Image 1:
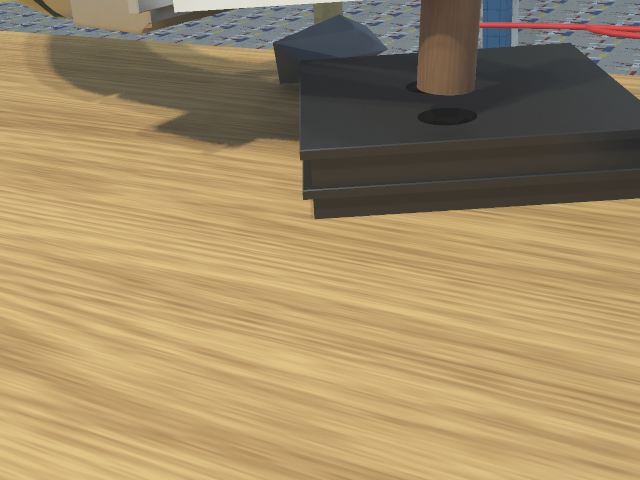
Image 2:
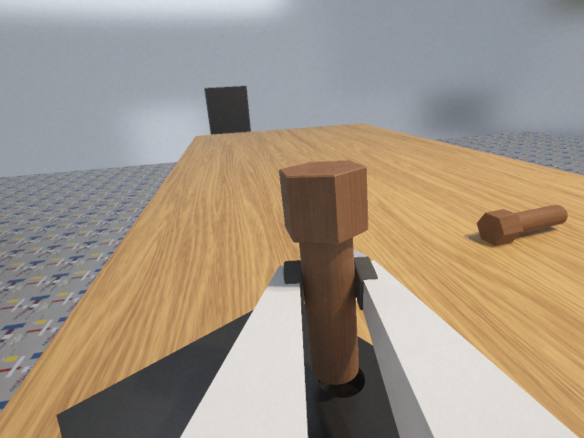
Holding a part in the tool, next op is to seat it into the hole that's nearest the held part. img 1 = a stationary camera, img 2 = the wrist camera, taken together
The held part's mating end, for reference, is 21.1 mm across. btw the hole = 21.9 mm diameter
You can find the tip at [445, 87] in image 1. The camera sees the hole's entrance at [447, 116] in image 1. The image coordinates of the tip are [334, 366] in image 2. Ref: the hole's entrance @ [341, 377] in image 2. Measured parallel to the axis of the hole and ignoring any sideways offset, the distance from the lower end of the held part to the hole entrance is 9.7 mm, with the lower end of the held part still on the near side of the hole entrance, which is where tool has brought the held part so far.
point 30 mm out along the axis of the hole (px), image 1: [446, 34]
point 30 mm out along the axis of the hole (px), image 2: [340, 324]
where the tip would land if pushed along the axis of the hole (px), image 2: [334, 382]
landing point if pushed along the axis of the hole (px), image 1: [445, 113]
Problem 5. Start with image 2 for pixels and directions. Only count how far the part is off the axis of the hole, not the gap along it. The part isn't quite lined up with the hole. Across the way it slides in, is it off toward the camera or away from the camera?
toward
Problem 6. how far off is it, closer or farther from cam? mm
closer, 3.1 mm
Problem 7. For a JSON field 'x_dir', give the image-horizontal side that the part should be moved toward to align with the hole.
right
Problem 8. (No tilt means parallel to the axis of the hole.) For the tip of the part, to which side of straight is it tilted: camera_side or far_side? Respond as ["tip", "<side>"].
["tip", "camera_side"]
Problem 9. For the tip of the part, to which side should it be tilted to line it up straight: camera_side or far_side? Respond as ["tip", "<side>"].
["tip", "far_side"]
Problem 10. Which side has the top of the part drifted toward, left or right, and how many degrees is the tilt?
Left, 3°
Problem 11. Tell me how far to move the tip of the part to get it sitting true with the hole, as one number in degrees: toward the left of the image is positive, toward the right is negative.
3°
